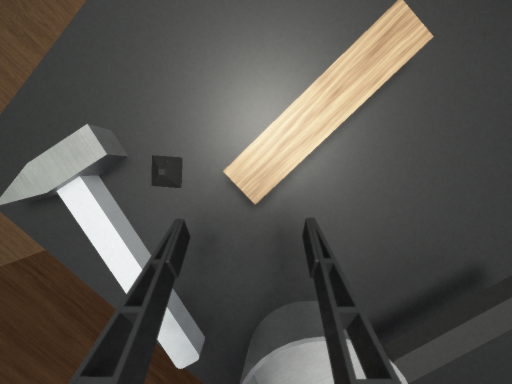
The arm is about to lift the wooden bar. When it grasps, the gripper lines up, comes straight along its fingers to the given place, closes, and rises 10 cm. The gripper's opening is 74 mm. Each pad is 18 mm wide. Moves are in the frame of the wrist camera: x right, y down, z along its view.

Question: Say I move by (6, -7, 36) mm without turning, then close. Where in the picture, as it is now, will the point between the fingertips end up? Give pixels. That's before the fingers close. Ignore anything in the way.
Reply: (255, 211)

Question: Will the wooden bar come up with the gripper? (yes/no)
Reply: no

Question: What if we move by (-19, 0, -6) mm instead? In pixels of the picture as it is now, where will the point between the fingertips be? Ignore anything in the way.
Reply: (214, 229)

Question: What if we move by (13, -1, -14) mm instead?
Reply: (266, 229)

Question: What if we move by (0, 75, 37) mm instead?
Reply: (247, 312)
